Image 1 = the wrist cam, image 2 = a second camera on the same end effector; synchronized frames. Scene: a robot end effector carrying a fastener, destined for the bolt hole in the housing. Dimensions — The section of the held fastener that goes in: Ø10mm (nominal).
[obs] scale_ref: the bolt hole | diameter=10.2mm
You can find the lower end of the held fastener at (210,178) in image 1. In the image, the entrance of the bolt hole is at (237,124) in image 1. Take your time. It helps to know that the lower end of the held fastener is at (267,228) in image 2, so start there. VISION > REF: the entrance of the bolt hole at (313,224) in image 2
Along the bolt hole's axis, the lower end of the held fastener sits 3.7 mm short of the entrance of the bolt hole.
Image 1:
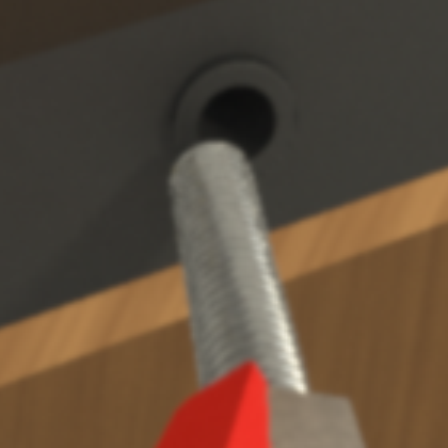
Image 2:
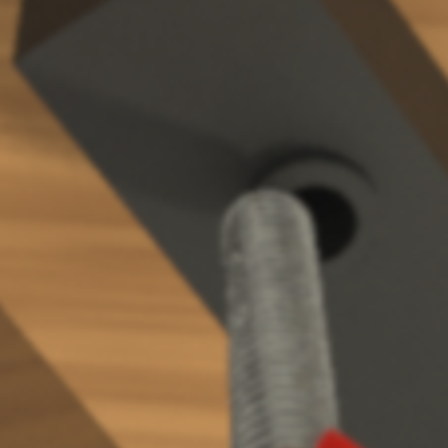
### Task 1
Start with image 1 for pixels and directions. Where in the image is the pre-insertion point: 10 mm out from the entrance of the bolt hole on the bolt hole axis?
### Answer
(253,165)
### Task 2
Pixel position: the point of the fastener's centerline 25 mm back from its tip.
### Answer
(239,318)
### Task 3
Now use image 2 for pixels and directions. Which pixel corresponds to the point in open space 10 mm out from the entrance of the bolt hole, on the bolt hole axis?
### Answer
(325,279)
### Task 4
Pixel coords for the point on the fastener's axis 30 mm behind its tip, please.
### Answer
(282,417)
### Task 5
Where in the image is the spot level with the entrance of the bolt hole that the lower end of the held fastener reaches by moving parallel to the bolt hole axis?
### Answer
(264,209)
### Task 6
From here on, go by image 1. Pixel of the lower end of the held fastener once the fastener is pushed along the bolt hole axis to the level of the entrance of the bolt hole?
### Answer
(205,162)
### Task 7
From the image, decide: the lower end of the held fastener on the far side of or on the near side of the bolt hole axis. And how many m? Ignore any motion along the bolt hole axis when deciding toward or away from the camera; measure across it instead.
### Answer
Far side, 0.0030 m
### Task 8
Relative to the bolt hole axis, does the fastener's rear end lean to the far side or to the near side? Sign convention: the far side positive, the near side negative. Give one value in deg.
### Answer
1
